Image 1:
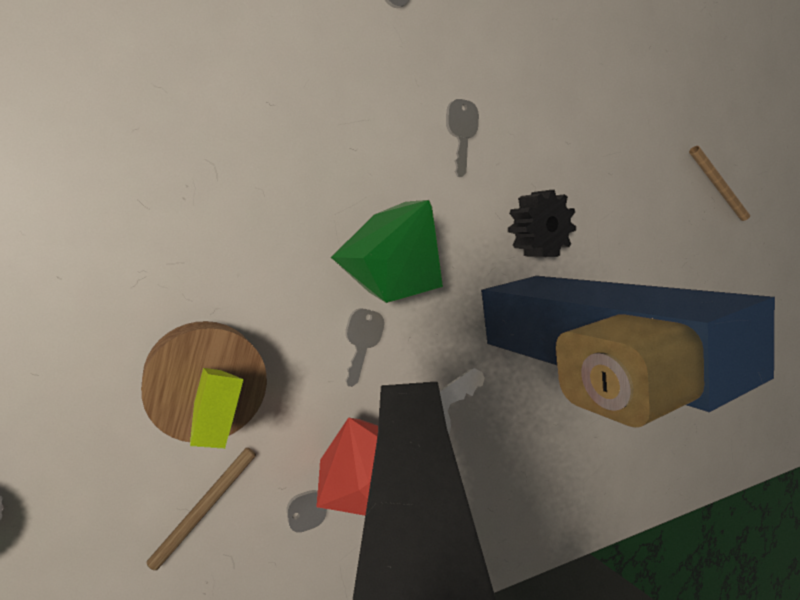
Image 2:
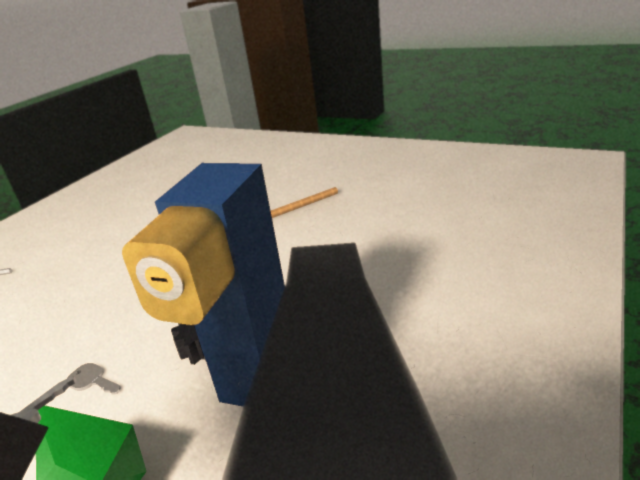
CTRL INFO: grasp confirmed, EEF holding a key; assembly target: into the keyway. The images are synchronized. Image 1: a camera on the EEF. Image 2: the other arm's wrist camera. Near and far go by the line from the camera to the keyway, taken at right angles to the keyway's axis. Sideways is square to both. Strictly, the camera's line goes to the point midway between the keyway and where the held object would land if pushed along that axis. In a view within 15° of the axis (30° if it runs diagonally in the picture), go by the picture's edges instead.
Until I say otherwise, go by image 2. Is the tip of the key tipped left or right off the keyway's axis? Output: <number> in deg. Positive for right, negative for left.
9
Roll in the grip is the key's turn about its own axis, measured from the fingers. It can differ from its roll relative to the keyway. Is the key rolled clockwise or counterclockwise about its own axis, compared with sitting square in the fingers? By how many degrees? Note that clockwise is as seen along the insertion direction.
counterclockwise, 28°
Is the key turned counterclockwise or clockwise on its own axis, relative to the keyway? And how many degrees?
counterclockwise, 18°
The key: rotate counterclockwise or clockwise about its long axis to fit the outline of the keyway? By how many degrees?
clockwise, 18°
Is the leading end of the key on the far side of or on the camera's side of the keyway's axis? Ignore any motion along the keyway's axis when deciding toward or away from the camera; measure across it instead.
far side
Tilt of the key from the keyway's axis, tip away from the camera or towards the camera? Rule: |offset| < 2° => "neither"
away
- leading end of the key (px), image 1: [481, 375]
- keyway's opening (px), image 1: [604, 381]
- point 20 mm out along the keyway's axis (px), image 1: [569, 396]
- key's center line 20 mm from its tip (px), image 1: [449, 398]
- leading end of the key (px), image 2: [72, 378]
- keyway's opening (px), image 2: [159, 279]
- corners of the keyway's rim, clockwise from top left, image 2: [150, 276], [166, 278], [168, 282], [151, 280]
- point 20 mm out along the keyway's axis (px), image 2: [132, 307]
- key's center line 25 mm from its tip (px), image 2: [24, 415]
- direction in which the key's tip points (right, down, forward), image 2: [0.23, -0.26, 0.94]
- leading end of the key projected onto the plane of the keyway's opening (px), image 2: [143, 302]
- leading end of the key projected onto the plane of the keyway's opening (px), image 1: [573, 342]
